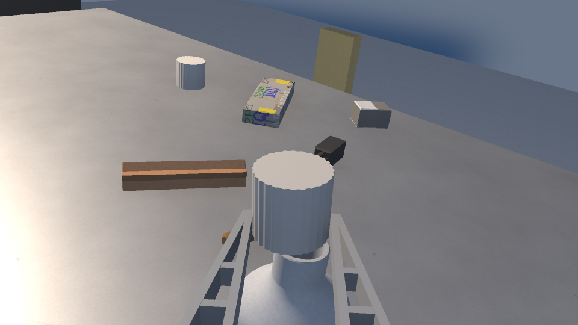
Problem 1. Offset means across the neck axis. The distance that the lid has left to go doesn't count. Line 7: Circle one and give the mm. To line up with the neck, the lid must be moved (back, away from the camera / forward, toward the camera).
Back, away from the camera, 1.0 mm
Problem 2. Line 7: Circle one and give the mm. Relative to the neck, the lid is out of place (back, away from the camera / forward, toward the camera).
Forward, toward the camera, 1.0 mm
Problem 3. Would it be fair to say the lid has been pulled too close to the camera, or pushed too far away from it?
pulled
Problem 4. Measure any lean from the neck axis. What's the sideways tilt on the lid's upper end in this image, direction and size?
Left, 4.8°
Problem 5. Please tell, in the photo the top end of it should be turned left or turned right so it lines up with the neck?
right
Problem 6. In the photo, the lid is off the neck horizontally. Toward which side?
The left side
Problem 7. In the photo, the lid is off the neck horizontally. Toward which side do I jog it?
The right side
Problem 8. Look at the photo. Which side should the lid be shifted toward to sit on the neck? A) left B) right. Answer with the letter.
B
